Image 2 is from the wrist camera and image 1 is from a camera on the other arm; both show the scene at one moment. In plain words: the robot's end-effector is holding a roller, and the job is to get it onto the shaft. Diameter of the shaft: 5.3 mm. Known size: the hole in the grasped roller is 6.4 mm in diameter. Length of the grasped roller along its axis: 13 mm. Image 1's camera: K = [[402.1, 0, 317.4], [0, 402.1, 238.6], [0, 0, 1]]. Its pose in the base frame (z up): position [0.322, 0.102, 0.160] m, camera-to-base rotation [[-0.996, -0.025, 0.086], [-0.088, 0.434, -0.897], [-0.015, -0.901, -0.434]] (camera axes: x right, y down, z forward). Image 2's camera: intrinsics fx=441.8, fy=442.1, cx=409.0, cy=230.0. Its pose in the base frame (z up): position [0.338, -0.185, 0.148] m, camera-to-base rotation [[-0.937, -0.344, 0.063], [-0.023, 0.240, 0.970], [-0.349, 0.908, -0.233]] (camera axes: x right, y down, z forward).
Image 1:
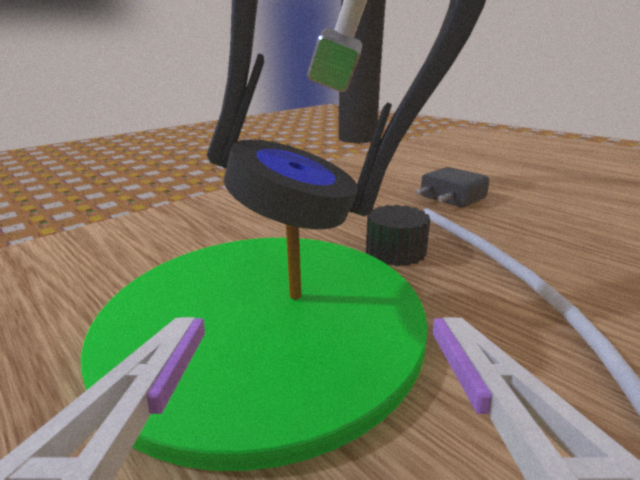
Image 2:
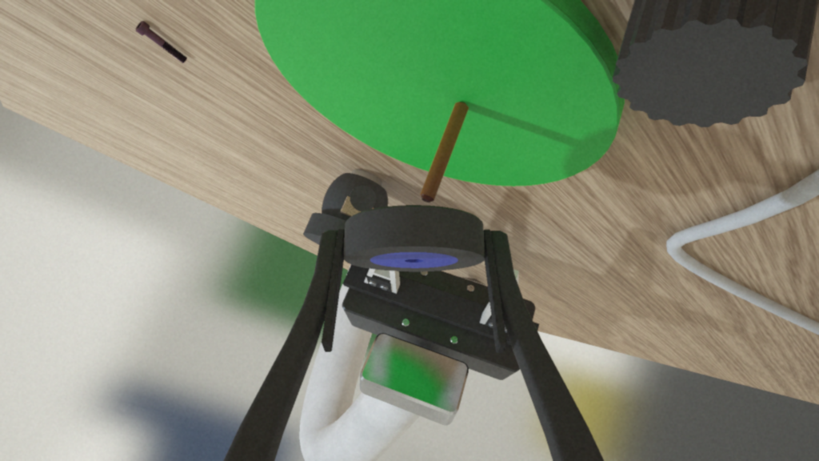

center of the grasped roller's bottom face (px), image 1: [286, 197]
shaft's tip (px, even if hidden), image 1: [291, 213]
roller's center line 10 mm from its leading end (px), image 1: [294, 172]
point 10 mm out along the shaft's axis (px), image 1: [290, 189]
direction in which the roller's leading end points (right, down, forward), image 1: [-0.33, 0.84, 0.43]
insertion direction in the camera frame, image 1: [0.02, 0.90, 0.43]
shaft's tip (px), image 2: [425, 200]
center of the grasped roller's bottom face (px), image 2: [414, 224]
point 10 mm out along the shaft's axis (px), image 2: [415, 227]
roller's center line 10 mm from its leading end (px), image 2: [414, 253]
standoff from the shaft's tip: 8 mm
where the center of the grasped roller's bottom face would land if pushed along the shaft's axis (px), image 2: [422, 203]
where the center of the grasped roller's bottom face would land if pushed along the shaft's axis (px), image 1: [287, 217]
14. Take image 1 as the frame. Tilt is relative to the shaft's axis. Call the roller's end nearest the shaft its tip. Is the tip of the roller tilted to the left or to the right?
The tip is tilted to the left.
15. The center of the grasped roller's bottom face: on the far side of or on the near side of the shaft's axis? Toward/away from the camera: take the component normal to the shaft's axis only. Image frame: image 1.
near side
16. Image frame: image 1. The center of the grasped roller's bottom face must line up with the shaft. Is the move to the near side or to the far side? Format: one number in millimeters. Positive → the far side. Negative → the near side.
4
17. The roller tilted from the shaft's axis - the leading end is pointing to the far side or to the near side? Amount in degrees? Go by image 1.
3.4° to the far side
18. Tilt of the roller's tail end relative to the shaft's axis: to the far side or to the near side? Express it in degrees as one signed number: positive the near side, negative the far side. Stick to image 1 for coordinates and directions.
3.4
